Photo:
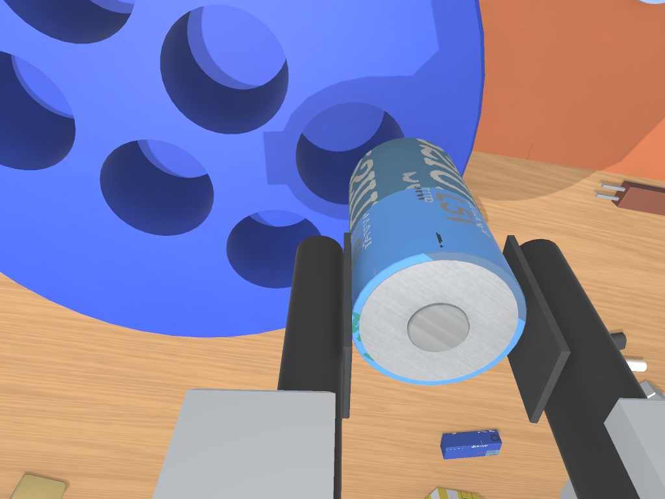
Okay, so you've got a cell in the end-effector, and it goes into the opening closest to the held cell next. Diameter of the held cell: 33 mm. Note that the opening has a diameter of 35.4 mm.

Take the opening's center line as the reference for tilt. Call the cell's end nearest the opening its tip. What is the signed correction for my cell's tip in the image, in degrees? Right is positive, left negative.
-4°

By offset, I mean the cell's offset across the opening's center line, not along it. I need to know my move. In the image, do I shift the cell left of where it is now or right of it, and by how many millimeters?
Left of it, 12.1 mm

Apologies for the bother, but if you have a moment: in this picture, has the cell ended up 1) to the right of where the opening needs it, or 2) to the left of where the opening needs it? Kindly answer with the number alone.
1

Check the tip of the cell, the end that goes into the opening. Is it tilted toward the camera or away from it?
Away from it

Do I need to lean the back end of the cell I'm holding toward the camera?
No.

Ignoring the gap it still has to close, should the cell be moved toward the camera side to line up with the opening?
Yes
